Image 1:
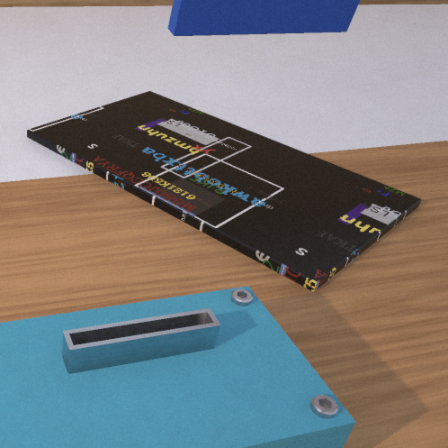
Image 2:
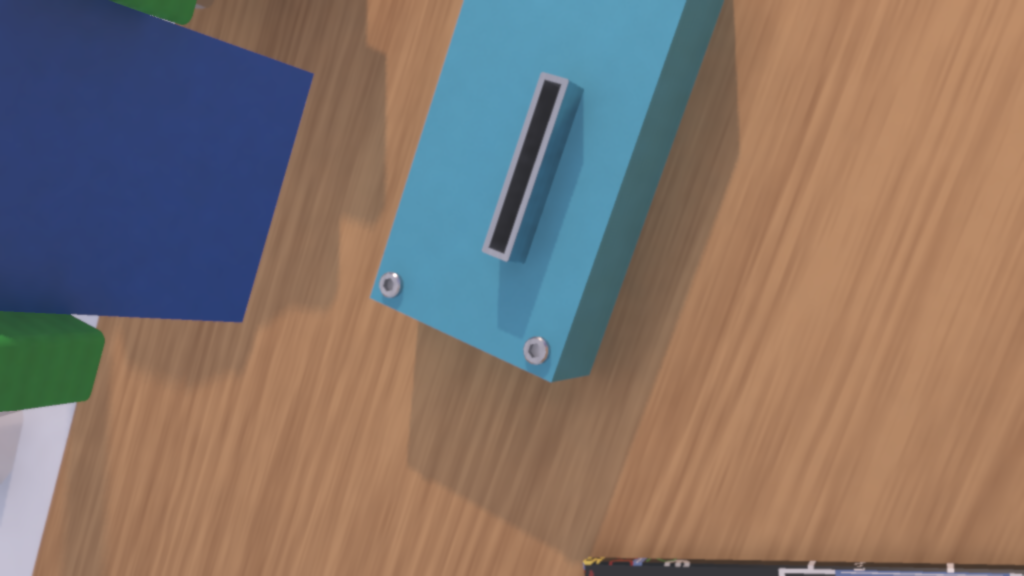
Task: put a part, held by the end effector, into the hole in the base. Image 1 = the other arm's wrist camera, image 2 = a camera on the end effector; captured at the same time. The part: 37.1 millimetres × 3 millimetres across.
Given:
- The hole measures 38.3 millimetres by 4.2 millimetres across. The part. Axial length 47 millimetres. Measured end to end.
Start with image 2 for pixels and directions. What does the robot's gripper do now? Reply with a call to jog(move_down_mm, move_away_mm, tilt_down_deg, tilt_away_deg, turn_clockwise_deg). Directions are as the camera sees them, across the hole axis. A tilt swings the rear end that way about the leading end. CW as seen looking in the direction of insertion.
jog(-15.4, -0.4, 1, -9, 0)
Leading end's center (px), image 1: x=260, y=31
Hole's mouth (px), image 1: x=143, y=328
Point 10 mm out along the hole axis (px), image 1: x=147, y=298
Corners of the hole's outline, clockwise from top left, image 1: x=69, y=333, x=207, y=312, x=214, y=322, x=73, y=345
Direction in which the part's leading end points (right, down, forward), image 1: [-0.10, 0.69, 0.72]
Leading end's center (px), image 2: x=272, y=198
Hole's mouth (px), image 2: x=524, y=167
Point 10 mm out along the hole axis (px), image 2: x=502, y=160
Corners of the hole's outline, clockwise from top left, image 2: x=544, y=79, x=561, y=84, x=504, y=254, x=488, y=247
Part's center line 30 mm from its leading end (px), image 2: x=60, y=156
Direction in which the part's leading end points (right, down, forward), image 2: [0.58, 0.07, 0.81]
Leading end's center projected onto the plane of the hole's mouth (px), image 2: x=505, y=235
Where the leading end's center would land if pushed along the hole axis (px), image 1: x=195, y=316
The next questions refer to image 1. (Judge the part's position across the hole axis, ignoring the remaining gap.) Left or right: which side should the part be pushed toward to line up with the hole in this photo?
left
